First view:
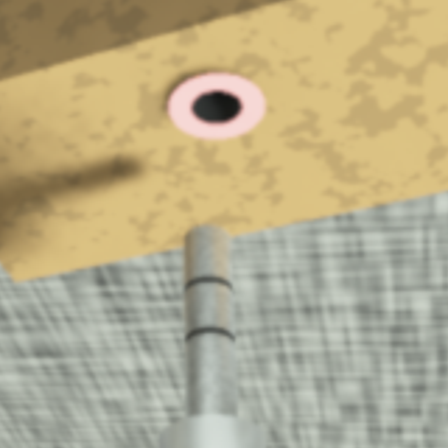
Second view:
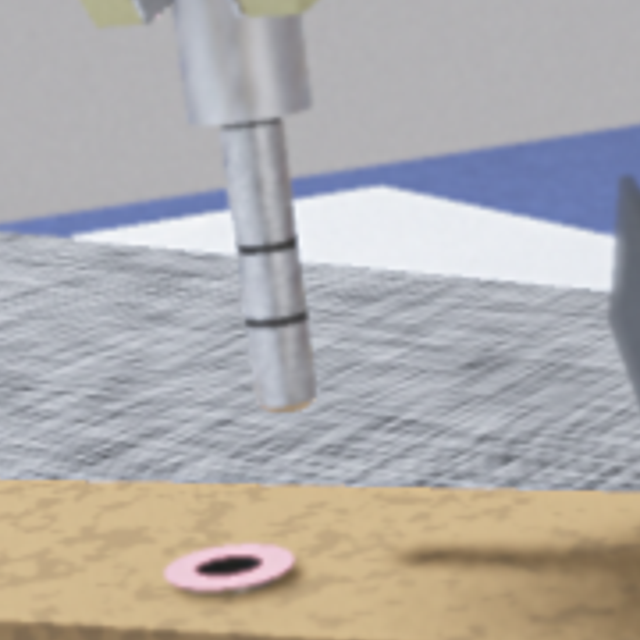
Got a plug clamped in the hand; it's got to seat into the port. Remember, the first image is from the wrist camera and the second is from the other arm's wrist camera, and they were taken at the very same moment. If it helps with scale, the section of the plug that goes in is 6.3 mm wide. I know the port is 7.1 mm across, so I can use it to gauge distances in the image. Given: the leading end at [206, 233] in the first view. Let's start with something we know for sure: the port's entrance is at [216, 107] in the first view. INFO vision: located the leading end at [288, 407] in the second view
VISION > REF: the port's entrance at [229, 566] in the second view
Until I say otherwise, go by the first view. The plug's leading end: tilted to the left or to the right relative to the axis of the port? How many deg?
0°
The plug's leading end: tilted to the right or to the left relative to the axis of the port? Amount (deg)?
0°
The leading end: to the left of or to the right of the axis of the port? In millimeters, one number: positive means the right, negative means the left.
-1.8
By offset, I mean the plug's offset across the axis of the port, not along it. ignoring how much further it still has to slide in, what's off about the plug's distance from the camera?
it's too far
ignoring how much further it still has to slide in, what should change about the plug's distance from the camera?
make it closer
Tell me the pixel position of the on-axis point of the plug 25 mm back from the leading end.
[211, 400]
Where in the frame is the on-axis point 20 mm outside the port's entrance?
[220, 226]
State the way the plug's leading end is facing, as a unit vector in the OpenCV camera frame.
[0.03, -0.79, 0.62]
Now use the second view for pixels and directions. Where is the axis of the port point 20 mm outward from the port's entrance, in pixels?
[204, 374]
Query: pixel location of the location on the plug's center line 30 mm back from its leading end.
[250, 114]
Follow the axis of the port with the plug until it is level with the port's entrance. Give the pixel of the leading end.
[304, 540]
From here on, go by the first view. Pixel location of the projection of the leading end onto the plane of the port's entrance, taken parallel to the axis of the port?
[205, 152]
